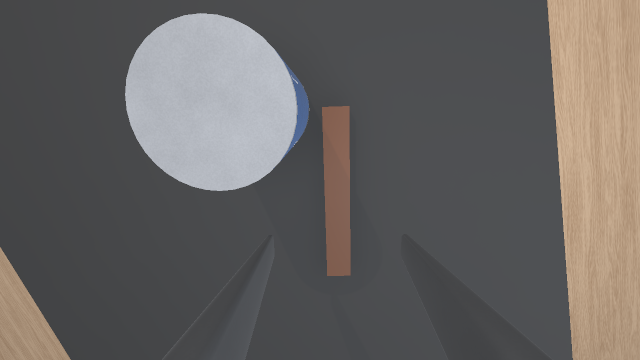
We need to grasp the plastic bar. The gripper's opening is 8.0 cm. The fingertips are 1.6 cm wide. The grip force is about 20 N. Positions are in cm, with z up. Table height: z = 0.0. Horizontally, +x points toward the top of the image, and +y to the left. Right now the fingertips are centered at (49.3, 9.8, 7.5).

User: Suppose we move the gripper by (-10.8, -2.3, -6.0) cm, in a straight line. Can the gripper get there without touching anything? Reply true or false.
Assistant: true

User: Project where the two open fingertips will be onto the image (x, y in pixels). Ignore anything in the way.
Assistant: (313, 318) and (399, 318)

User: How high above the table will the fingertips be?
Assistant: 1.5 cm
